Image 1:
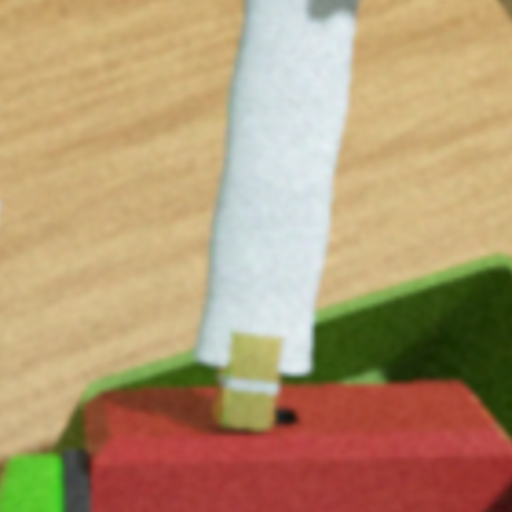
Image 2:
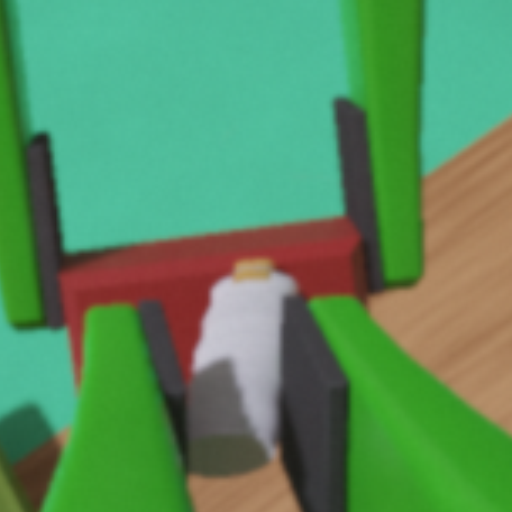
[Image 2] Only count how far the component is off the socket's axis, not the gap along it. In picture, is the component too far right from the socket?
Yes
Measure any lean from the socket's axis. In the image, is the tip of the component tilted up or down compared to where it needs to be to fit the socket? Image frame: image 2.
up
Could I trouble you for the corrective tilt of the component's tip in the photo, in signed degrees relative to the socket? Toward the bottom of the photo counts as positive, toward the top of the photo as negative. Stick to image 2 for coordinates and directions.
+4°
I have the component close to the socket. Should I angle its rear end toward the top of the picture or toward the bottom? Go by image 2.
Top
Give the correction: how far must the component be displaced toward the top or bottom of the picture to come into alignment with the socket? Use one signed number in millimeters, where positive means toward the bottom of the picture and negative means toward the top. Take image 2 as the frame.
+4 mm
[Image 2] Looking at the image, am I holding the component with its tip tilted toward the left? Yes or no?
No
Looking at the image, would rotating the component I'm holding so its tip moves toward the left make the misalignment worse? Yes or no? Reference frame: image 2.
No
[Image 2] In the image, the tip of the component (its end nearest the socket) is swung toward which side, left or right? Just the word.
right
